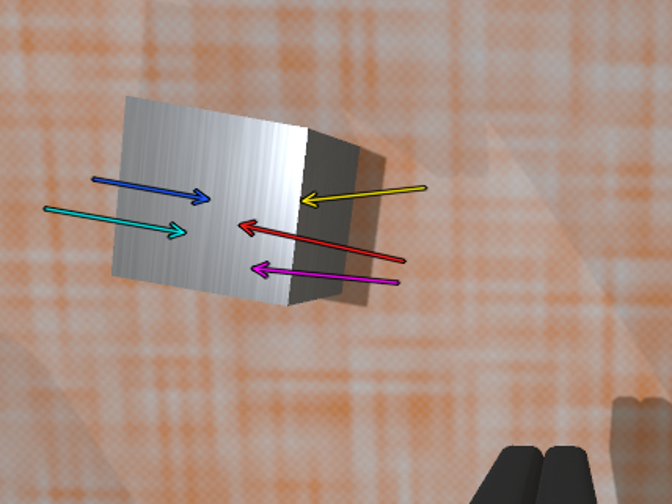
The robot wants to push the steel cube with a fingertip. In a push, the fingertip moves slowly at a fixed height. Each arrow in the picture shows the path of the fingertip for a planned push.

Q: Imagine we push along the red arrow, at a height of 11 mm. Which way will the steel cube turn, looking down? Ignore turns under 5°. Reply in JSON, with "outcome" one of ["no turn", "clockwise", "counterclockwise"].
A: {"outcome": "clockwise"}
